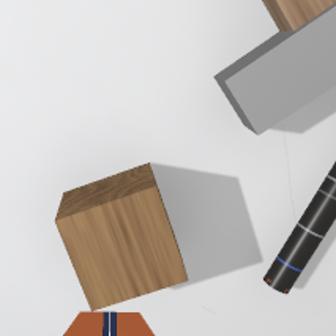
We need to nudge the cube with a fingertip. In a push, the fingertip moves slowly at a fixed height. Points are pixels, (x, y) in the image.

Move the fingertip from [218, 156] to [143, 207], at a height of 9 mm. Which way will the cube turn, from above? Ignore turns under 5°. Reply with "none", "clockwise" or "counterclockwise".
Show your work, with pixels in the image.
In the image, it goes mostly left.
The center of mass is at [121, 233]. Projected to the push's height, it's at [121, 223].
The push's line passes through the center of mass.
Pushing left, through the center of mass, slides it with almost no turn.
Answer: none
